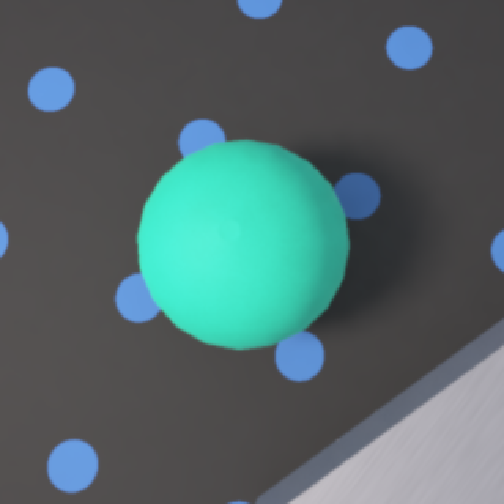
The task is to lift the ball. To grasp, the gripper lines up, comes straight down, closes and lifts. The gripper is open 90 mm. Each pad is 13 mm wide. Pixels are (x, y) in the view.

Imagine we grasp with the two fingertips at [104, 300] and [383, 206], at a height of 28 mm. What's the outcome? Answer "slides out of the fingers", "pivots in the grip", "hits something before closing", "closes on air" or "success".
success
